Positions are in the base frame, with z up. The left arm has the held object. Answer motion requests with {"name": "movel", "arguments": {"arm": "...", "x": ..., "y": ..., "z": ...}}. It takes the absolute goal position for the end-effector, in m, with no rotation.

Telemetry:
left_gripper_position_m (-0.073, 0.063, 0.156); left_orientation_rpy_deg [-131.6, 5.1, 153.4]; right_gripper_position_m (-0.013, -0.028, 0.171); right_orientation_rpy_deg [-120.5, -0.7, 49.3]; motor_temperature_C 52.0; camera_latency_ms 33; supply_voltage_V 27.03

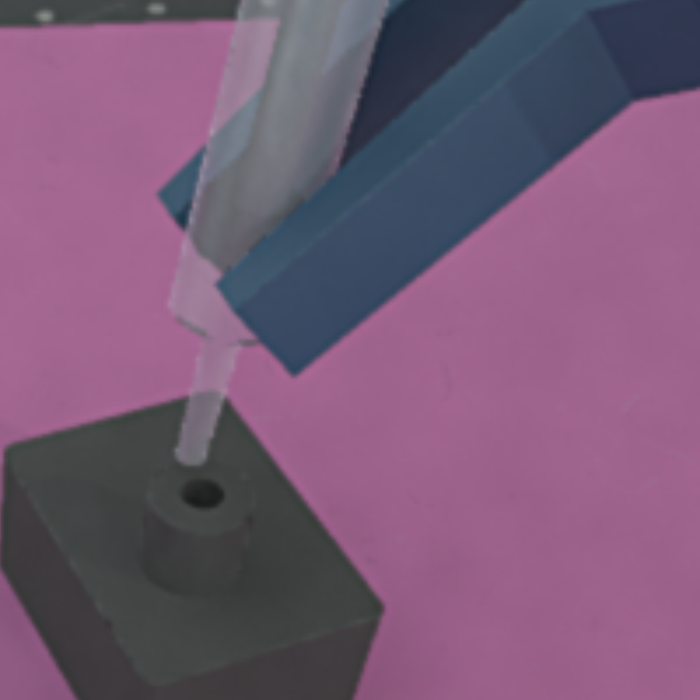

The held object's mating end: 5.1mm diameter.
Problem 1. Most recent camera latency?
33 ms
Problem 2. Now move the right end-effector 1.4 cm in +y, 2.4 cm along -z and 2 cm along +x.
{"name": "movel", "arguments": {"arm": "right", "x": 0.007, "y": -0.014, "z": 0.147}}
